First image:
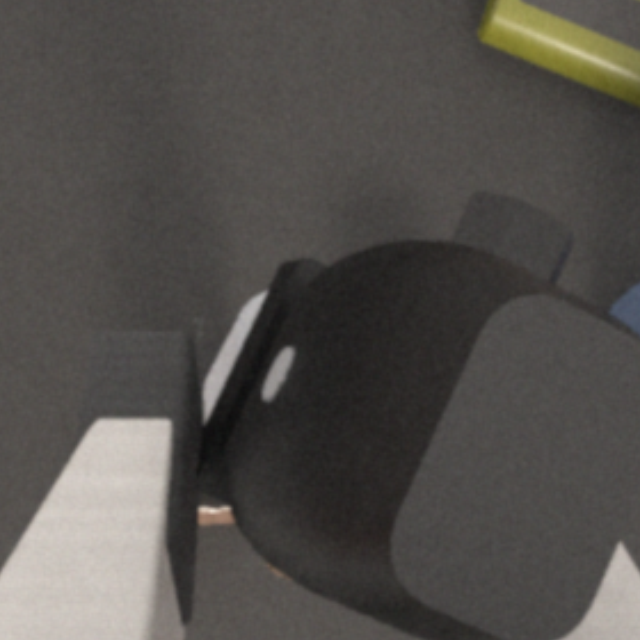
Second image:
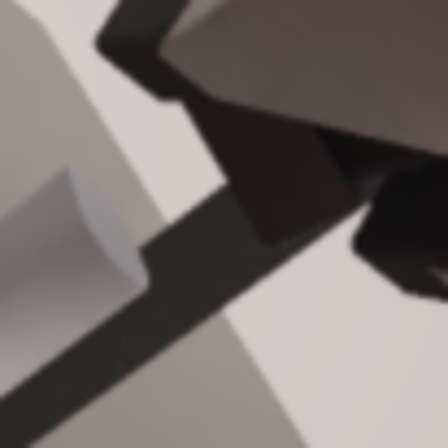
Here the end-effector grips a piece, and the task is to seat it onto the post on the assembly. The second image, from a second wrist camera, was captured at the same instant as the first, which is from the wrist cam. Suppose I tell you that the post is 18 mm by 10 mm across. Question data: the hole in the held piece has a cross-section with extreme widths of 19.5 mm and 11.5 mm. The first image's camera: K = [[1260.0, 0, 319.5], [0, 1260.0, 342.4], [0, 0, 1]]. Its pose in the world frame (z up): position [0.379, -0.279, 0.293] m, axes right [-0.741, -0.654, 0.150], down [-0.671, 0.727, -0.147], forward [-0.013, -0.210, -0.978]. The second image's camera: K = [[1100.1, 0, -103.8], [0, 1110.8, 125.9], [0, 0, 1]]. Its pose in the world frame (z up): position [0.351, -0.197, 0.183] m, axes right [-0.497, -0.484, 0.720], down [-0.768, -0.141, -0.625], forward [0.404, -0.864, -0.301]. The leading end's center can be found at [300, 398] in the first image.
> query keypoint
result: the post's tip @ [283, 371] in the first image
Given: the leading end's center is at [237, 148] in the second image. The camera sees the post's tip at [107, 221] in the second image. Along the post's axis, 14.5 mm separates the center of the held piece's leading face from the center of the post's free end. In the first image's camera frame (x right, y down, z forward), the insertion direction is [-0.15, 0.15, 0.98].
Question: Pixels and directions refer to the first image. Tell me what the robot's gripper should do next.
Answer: Tilt the piece's rear end 5.8 deg left and 9.9 deg toward the top of the picture, pivoting on its leading end. Roll it 26.5 deg counterclockwise, as seen from its rear end. Shift the piece 4 mm toward the top of the picture. Then guide it straight on.

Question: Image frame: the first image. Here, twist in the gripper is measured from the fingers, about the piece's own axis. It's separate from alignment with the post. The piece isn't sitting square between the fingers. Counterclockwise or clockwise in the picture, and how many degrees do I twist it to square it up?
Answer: Counterclockwise, 25.7°

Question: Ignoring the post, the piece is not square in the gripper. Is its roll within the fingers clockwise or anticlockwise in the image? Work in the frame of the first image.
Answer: Clockwise

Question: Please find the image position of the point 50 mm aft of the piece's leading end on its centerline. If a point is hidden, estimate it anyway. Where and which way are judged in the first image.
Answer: [504, 461]

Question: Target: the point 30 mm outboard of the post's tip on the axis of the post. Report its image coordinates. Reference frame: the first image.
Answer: [326, 327]

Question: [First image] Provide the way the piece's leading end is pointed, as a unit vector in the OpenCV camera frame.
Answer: [-0.25, -0.03, 0.97]

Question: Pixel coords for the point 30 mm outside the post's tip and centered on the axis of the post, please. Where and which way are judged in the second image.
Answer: [365, 21]

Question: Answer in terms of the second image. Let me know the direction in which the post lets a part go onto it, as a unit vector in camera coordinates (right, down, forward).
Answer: [-0.72, 0.62, 0.30]

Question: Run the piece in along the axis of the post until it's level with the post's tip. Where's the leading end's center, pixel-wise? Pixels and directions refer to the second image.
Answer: [113, 243]

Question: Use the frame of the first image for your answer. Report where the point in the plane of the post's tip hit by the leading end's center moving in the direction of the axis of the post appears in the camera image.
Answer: [282, 412]
